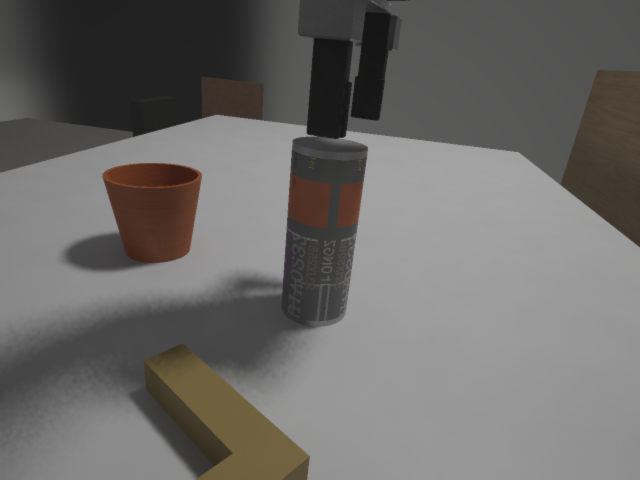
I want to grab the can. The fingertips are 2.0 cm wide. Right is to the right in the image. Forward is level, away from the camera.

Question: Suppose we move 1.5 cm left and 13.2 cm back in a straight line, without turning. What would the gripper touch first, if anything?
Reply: Nothing
